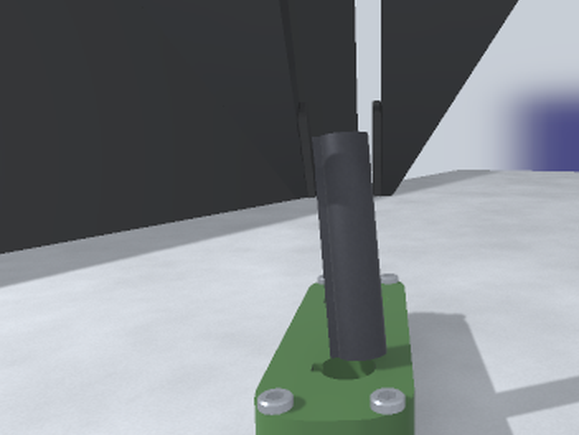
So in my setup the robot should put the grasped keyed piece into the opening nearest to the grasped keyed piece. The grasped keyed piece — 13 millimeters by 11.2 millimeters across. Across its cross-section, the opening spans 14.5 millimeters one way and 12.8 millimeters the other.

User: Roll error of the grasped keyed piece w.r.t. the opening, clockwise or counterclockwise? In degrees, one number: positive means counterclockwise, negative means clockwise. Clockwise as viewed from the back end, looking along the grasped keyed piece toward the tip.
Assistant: 3
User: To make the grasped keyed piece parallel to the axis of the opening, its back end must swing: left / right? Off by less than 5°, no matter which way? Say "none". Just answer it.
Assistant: none
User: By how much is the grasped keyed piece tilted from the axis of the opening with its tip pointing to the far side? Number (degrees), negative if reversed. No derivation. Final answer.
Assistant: -8
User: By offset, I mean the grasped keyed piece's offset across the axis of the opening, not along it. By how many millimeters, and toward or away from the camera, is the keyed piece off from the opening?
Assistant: 2.6 mm away from the camera.
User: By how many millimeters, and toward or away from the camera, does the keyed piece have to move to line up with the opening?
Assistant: 2.6 mm toward the camera.
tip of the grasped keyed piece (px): (362, 353)
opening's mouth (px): (348, 366)
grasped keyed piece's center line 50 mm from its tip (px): (344, 138)
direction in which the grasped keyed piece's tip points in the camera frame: [0.09, 1.00, -0.02]
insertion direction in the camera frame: [0.02, 0.99, 0.11]
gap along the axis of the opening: 1.9 mm
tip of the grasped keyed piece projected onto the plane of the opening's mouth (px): (363, 361)
